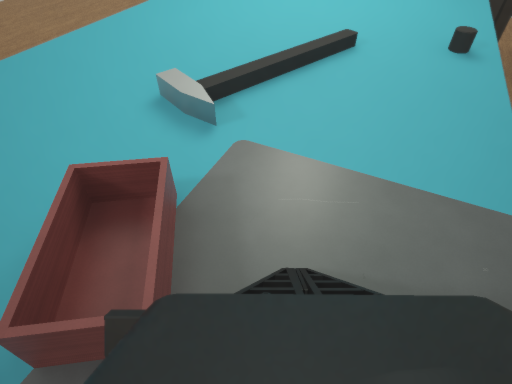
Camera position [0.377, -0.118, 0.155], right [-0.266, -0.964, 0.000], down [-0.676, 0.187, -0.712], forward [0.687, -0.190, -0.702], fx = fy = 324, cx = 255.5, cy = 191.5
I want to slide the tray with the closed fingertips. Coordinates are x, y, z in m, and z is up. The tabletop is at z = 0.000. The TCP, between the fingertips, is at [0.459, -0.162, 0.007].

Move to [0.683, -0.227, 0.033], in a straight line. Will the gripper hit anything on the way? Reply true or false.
false

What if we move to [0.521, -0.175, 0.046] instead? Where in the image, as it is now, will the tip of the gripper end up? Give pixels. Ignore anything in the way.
[285, 140]

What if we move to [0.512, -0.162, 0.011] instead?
[266, 196]

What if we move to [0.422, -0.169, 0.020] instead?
[343, 326]
